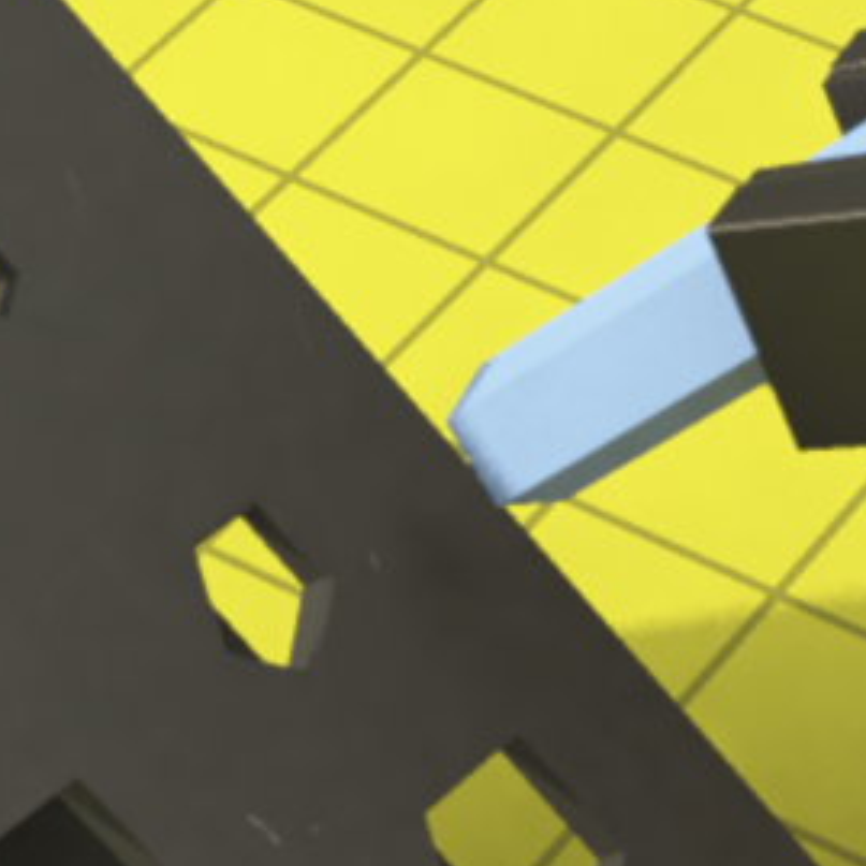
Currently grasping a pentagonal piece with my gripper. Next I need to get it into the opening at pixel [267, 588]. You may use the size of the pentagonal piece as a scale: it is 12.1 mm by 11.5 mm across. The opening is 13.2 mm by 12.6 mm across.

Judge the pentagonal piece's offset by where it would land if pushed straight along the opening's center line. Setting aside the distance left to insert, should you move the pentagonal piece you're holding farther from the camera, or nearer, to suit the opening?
Nearer

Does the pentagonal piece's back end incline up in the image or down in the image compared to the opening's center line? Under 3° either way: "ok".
up

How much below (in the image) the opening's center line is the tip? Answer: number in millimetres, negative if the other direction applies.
-3.4

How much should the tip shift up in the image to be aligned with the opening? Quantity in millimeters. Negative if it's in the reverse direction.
-3.4

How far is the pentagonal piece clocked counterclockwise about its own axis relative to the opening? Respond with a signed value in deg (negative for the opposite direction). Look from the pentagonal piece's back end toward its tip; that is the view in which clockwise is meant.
14

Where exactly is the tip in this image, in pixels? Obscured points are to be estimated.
(502, 445)

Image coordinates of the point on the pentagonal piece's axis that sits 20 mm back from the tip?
(688, 332)

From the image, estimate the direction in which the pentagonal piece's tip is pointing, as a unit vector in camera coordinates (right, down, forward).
[-0.65, 0.38, 0.65]

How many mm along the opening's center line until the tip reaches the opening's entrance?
16.1 mm

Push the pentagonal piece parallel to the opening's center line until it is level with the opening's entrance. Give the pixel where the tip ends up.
(355, 505)
